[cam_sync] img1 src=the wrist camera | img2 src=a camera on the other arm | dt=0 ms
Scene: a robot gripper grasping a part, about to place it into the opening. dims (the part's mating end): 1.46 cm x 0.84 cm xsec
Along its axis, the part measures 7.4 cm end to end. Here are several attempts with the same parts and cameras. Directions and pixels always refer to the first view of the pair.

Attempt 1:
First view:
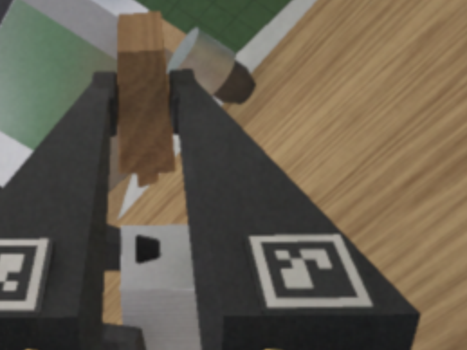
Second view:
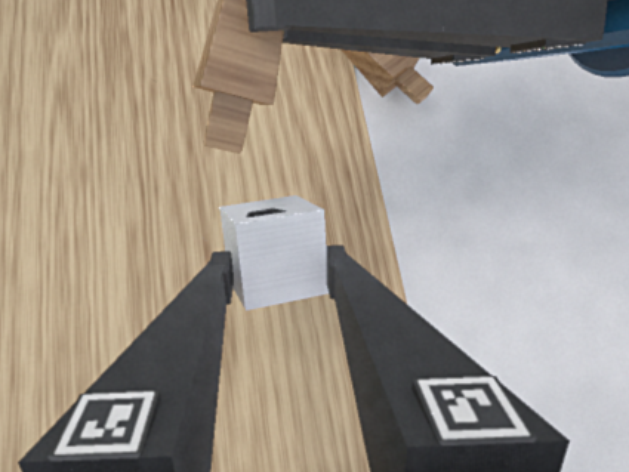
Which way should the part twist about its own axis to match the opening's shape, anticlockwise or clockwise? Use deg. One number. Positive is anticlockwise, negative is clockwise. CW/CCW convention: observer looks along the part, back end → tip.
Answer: 0.0
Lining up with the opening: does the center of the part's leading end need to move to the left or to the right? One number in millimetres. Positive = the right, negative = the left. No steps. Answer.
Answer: -0.9
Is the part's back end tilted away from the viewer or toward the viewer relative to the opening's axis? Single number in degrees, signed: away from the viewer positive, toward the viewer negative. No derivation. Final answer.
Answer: -19.4
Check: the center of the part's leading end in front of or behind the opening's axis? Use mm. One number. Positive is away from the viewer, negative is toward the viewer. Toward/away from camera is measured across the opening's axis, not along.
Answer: 13.8
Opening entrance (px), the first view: (147, 248)
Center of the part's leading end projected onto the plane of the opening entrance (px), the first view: (149, 225)

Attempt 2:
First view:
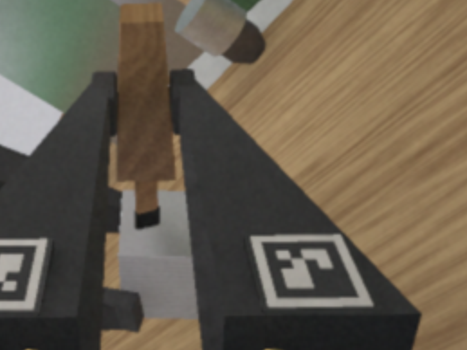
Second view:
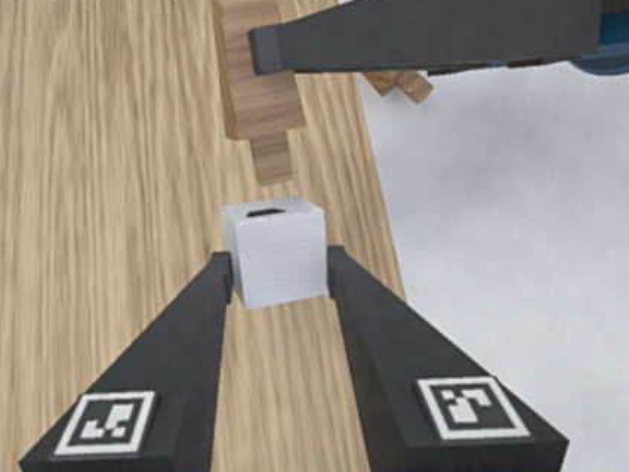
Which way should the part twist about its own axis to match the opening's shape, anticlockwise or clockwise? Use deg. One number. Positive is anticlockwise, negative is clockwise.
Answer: -1.7
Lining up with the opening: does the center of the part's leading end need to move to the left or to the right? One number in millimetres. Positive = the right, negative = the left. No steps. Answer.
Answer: 0.3
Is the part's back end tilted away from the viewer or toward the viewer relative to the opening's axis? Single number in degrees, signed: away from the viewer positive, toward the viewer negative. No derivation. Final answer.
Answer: 4.9
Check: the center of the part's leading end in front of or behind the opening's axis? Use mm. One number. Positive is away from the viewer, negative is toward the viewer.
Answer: -4.8
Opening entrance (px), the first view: (147, 214)
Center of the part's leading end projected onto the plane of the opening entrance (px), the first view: (147, 223)
